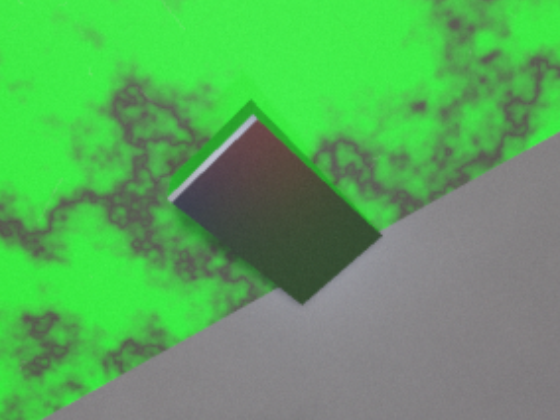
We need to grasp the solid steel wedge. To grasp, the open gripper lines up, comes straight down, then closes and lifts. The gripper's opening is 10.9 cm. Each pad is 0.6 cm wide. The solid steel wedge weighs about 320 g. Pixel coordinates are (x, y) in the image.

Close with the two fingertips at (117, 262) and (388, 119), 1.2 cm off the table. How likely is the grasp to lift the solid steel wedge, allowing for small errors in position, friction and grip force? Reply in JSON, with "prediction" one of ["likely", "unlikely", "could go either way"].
{"prediction": "likely"}
